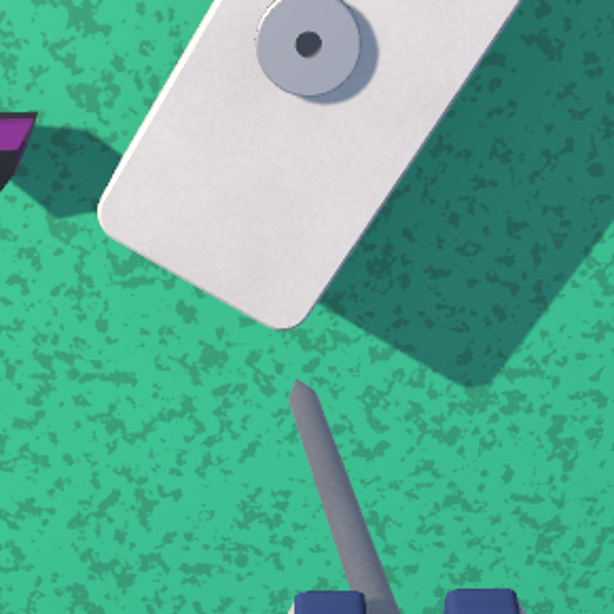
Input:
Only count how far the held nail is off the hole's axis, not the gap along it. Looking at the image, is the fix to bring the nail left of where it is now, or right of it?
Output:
The fix is to bring it right.
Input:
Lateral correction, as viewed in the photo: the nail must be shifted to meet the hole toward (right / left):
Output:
Right
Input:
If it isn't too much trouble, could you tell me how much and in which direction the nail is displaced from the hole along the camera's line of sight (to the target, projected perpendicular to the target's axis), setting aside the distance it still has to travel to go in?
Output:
40.5 mm away from the camera
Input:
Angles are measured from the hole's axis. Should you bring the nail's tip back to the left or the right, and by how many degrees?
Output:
The right, 8°
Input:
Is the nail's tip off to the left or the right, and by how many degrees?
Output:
The left, 8°
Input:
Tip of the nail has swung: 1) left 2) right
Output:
1
